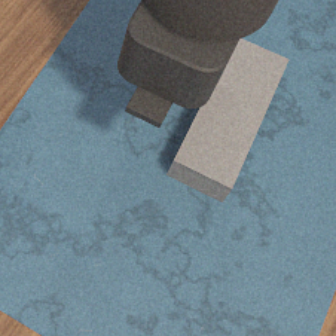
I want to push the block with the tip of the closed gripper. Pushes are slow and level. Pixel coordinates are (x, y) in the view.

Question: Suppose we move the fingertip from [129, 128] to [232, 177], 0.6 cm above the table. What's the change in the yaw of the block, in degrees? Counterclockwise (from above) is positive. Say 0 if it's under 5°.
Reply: 39
